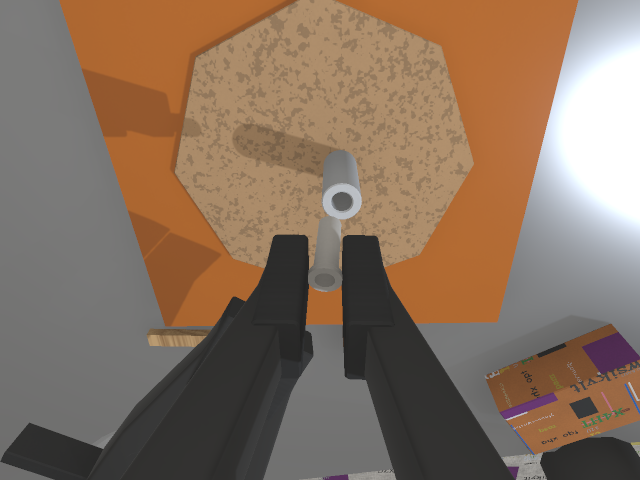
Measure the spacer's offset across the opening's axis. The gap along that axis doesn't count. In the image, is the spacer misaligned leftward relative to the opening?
Yes
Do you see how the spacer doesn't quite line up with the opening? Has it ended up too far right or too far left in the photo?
It's ended up too far left.
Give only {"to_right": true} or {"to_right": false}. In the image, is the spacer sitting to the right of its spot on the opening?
{"to_right": false}
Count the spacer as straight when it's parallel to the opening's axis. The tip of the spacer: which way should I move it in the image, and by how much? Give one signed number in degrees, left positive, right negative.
3°
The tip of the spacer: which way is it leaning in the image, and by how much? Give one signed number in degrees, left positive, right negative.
-3°
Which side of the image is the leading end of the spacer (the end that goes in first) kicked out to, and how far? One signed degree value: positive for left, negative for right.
-3°
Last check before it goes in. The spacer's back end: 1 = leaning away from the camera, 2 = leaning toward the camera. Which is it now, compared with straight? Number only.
1
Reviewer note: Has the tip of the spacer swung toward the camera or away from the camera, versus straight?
The tip has swung 12° toward the camera.
